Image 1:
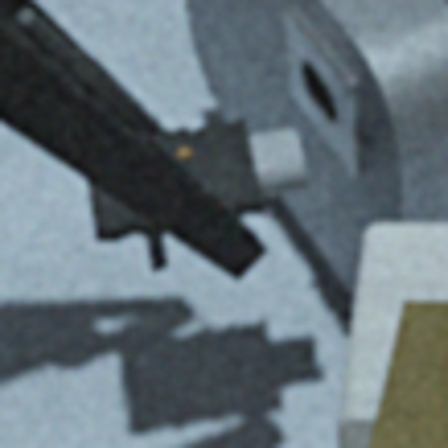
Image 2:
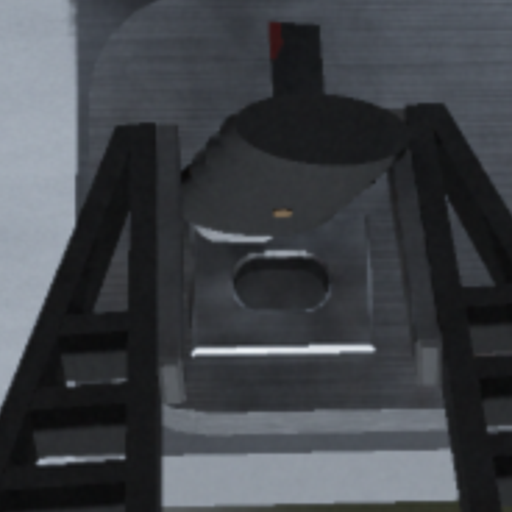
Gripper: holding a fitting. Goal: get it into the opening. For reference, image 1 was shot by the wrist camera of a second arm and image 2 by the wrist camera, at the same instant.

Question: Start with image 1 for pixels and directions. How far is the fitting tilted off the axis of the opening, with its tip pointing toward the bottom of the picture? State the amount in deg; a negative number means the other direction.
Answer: 9

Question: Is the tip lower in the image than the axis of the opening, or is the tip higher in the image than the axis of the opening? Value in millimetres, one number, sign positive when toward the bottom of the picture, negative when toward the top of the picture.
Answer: 7.2

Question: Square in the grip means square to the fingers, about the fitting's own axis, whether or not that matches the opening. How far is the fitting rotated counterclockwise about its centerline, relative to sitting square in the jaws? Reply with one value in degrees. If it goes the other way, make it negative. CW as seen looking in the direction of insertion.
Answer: 0

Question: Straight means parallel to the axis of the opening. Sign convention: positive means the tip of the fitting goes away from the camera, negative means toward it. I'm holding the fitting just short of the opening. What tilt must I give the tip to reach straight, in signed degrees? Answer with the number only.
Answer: 14

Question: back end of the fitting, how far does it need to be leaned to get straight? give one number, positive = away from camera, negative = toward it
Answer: -14°
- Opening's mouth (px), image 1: [318, 91]
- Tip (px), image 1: [301, 158]
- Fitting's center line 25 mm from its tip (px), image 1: [99, 192]
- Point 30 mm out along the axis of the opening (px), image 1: [90, 167]
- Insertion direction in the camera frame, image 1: [0.87, -0.32, 0.38]
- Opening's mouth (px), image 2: [281, 282]
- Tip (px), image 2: [234, 218]
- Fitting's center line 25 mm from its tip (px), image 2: [319, 133]
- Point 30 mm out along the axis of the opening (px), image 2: [297, 198]
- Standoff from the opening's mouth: 4.9 mm
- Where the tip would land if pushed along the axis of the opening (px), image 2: [233, 231]
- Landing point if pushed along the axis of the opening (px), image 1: [336, 145]

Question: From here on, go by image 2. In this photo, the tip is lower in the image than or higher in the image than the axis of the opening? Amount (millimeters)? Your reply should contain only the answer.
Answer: Higher, 5.3 mm
